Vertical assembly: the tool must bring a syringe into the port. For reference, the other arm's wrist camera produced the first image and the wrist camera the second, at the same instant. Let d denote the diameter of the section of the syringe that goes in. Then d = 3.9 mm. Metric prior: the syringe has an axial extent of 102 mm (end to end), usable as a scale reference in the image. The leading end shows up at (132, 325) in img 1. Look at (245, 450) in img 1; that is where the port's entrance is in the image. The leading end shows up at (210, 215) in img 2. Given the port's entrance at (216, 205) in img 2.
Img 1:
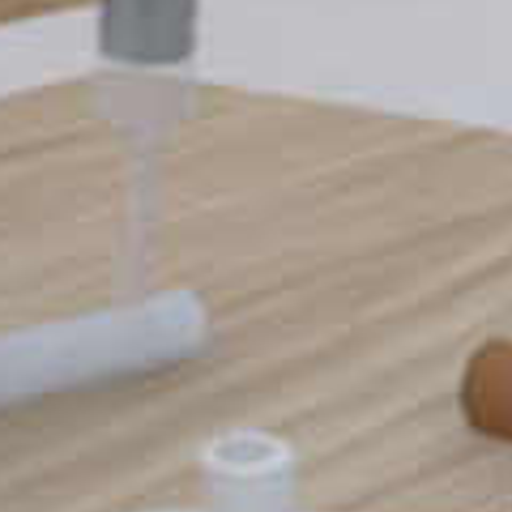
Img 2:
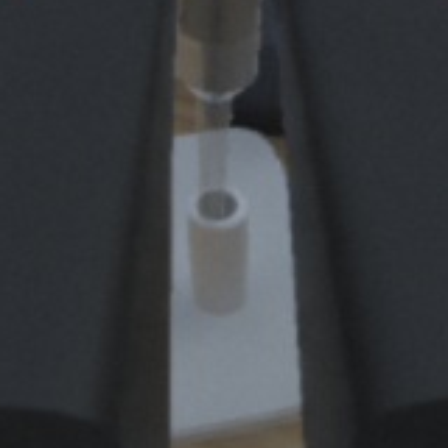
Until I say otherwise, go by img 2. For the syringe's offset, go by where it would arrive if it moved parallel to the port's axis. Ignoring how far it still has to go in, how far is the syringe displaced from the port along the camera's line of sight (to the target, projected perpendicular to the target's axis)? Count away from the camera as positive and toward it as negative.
-11 mm
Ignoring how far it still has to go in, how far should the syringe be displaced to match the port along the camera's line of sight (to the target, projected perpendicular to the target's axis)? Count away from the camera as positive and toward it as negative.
+11 mm
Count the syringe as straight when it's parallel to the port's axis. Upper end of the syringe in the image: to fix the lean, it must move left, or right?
left
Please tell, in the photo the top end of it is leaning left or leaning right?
right
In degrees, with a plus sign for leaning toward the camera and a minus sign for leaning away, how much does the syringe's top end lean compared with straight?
-10°
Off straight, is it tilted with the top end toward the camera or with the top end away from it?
Top away
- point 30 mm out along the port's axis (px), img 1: (223, 147)
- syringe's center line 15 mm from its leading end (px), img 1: (139, 183)
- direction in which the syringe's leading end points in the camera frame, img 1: [-0.05, 0.90, 0.43]
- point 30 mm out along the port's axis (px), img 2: (210, 48)
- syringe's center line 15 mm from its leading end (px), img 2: (213, 120)
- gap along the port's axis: 11 mm
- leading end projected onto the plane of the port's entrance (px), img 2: (213, 268)
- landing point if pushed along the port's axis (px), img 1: (142, 433)
